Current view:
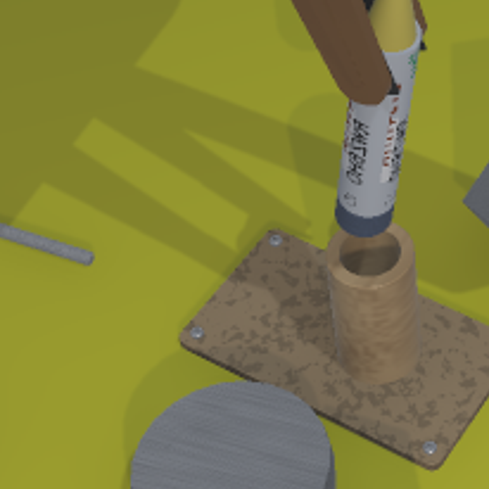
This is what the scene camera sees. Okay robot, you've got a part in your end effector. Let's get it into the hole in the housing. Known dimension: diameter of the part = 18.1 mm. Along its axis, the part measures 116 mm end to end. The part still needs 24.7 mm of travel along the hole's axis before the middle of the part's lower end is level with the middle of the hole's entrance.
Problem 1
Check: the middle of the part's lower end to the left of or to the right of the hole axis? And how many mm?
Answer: left, 1 mm
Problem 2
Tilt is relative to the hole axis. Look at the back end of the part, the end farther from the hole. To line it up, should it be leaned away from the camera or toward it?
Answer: Away
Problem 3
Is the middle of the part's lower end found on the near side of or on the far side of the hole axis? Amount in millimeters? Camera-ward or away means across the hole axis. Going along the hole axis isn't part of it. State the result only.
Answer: near side, 5 mm
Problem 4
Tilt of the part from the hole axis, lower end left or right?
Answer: left
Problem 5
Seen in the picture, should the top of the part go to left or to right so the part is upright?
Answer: left
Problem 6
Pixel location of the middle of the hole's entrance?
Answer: (370, 252)
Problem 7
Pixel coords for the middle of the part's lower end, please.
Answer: (363, 216)
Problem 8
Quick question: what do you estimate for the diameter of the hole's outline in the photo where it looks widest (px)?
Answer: 62 px
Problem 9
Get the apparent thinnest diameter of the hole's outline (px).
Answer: 48 px
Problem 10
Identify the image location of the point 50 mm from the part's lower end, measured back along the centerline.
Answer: (377, 113)
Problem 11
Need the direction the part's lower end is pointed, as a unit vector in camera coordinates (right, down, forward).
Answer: [-0.17, 0.68, 0.71]
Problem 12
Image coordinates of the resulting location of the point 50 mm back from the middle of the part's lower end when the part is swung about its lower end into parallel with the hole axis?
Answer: (352, 107)
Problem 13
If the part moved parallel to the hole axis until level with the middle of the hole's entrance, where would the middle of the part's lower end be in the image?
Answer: (368, 265)
